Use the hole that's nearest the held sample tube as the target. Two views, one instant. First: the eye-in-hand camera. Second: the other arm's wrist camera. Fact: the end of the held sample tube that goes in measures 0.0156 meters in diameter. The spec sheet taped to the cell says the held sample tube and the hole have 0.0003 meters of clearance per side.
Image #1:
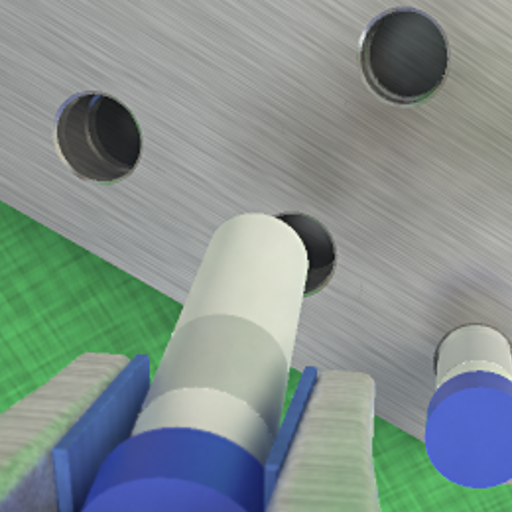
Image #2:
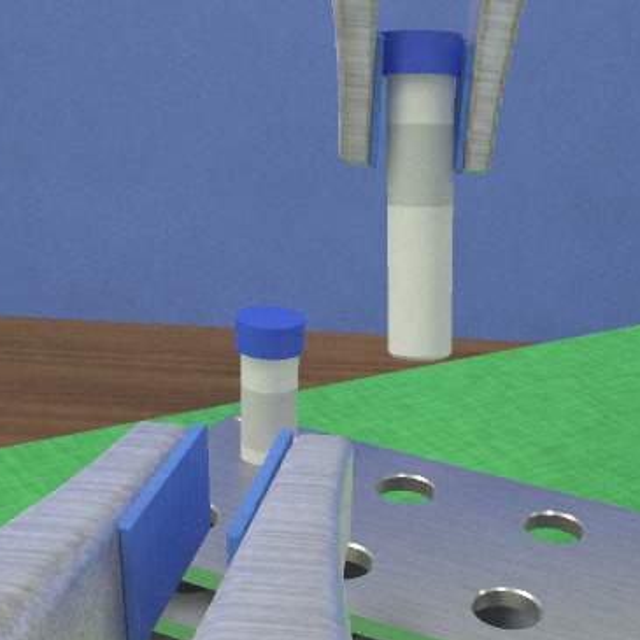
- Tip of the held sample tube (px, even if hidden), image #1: (258, 258)
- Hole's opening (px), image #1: (293, 255)
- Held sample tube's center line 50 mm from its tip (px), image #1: (208, 430)
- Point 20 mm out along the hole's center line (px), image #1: (277, 279)
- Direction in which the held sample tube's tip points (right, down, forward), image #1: [-0.02, -0.56, 0.83]
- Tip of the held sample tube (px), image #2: (419, 355)
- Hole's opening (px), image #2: (406, 488)
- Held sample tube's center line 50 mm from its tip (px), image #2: (420, 141)
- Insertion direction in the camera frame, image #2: [-0.10, 0.87, 0.49]
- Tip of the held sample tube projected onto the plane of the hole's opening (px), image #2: (406, 503)
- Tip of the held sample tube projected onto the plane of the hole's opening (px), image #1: (297, 211)

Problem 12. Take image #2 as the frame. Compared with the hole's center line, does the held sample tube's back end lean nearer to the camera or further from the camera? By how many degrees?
Further, 9.4°

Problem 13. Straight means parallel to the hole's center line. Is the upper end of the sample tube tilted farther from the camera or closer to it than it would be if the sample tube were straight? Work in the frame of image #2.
farther

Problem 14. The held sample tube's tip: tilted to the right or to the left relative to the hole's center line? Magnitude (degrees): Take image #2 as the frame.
Right, 5.0°

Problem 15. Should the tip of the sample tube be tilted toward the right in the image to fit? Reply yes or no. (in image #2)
no

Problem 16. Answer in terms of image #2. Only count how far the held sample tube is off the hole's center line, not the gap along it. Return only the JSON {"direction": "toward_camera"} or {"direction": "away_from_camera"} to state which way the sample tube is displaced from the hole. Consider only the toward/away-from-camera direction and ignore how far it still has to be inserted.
{"direction": "toward_camera"}

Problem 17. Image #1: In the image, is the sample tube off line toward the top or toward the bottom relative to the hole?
Toward the top

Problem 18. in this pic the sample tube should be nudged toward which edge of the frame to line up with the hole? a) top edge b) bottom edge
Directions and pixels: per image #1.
b

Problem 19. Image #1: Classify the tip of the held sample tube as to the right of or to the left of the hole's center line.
Right

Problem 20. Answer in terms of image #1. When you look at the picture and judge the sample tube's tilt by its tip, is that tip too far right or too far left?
The tip is too far left.

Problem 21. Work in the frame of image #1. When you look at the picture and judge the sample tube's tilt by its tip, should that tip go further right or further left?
The tip should go further right.
